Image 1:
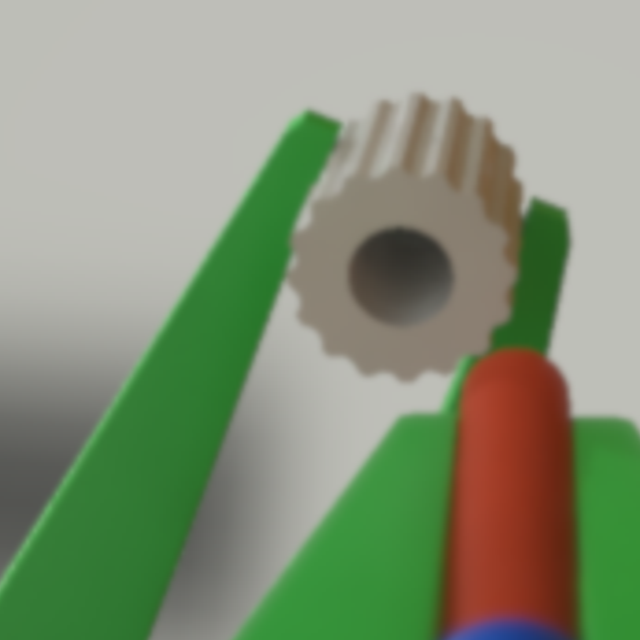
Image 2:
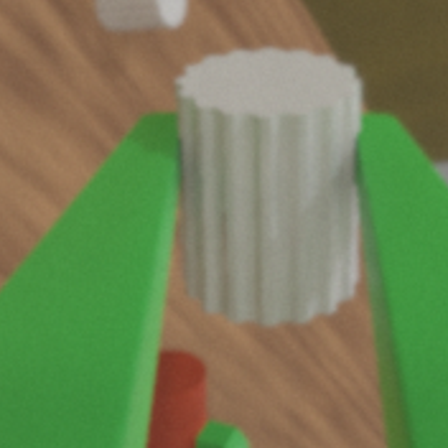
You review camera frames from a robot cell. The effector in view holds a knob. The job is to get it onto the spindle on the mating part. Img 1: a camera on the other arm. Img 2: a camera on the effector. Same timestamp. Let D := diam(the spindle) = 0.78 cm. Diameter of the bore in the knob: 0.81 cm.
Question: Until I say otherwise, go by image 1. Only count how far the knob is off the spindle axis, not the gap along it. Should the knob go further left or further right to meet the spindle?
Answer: right
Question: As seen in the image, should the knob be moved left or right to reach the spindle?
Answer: Right
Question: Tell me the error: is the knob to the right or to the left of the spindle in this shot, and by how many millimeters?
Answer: To the left, 9 millimeters
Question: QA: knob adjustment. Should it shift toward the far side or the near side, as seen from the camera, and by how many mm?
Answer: Far side, 5 mm
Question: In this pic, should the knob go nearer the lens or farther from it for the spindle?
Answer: Farther
